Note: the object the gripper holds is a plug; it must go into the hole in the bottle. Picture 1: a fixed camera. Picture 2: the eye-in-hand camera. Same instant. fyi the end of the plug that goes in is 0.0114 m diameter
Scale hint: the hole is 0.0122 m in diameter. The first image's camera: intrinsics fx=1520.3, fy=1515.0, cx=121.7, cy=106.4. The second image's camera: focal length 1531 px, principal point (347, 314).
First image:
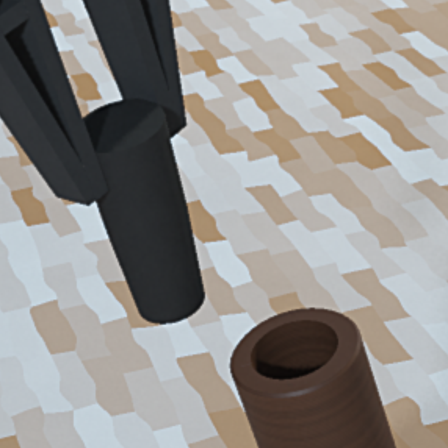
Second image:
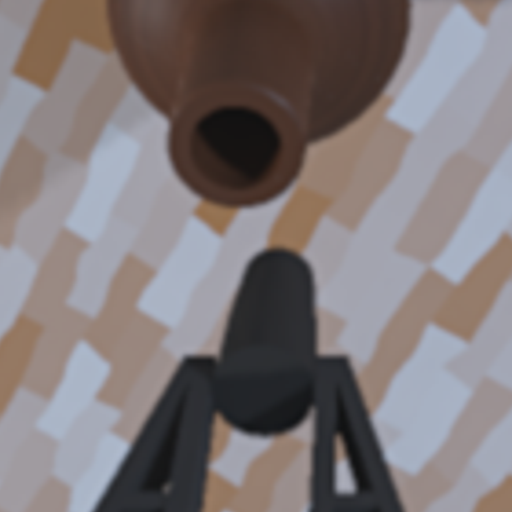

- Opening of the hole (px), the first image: (294, 349)
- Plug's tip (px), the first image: (171, 301)
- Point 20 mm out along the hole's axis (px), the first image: (253, 231)
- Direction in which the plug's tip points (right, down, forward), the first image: [0.24, 0.82, 0.51]
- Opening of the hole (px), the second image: (236, 148)
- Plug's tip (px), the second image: (278, 280)
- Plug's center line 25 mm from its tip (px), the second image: (266, 372)
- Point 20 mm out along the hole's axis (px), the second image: (223, 221)
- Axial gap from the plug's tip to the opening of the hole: 8.0 mm
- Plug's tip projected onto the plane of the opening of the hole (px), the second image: (281, 250)
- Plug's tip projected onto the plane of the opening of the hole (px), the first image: (188, 345)
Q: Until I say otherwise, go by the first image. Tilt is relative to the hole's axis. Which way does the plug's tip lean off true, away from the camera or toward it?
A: Away
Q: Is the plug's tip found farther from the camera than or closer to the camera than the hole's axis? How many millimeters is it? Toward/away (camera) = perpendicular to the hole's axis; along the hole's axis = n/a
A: Farther, 9.0 mm
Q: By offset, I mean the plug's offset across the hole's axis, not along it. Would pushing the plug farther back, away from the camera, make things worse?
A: Yes
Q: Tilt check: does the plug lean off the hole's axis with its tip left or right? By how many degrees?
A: Left, 4°
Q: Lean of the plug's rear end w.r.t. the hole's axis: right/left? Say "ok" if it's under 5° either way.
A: ok
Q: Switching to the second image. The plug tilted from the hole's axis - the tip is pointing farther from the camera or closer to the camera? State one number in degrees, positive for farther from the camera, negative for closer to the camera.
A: 5
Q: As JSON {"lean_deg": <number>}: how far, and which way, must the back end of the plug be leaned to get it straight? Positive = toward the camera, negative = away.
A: {"lean_deg": -5}
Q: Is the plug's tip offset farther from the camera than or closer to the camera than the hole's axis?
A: Farther
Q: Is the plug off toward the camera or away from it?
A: away
